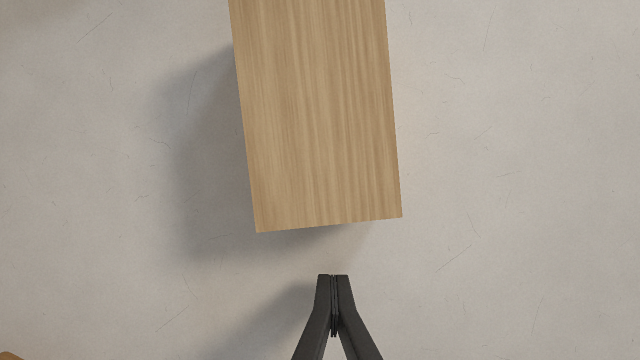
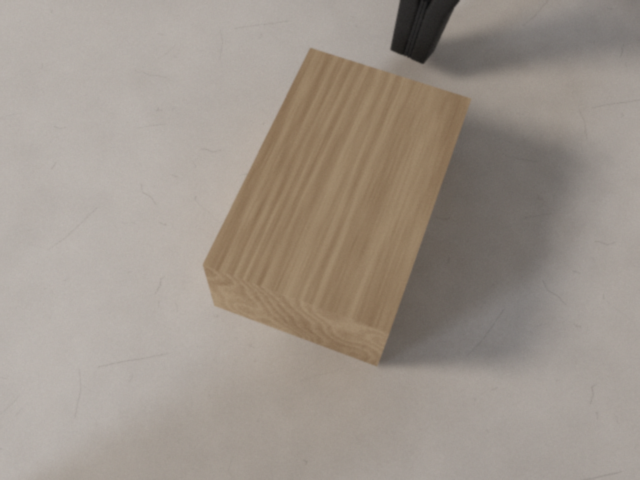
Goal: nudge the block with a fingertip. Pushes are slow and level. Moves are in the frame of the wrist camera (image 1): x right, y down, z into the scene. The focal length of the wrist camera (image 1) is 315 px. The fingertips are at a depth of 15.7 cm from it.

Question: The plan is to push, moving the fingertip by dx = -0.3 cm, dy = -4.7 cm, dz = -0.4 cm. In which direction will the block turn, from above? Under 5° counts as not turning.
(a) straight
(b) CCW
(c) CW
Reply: a
